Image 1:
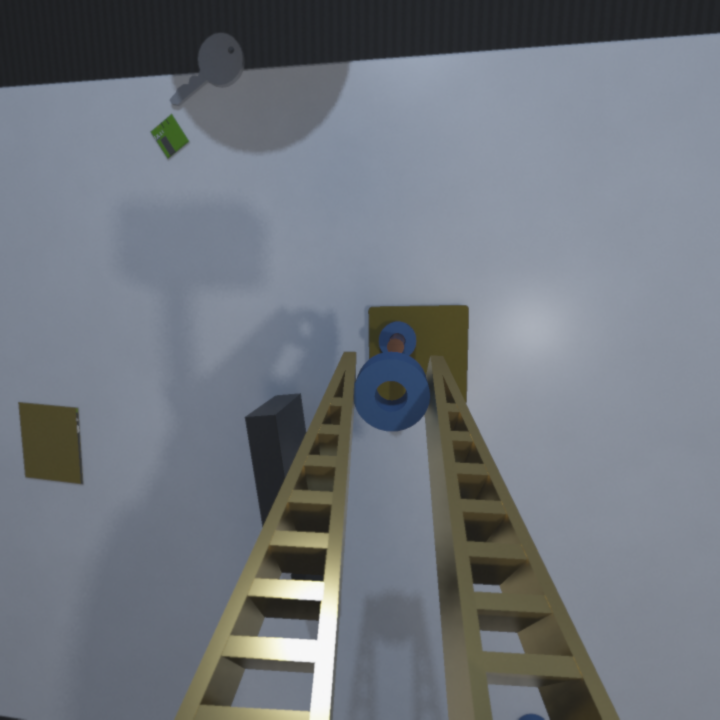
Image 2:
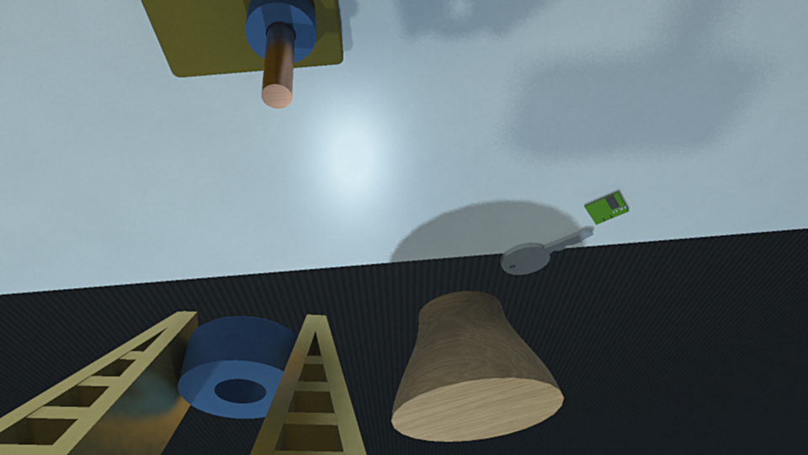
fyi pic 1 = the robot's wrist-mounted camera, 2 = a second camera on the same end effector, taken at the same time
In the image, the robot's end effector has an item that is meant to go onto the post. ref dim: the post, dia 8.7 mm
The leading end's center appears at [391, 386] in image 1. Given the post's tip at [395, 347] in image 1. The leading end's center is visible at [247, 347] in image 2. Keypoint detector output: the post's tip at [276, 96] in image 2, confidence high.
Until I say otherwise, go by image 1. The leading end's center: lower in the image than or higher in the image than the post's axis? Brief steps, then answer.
Leading end at [391, 386], post at [395, 347]
Gap along the axis ≈ 78.9 mm
Pushed straight on, it lands at [398, 352]
Its miss has a component of 5.3 px toward the bottom of the picture
Scale that way ≈ 1.95 px/mm
Offset = 5.3 / 1.95 = 2.7 mm
So: lower
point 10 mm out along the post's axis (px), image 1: [394, 349]
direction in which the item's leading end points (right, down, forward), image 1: [0.09, -0.26, 0.96]
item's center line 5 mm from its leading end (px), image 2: [243, 370]
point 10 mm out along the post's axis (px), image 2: [275, 120]
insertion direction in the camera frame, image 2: [-0.09, -0.79, 0.61]
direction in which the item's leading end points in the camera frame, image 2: [-0.05, -0.72, 0.69]
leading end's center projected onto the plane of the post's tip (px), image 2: [268, 89]

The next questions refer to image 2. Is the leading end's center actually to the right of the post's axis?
no

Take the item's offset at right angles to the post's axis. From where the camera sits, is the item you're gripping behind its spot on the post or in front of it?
In front

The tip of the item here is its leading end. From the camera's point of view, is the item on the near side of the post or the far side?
The near side.
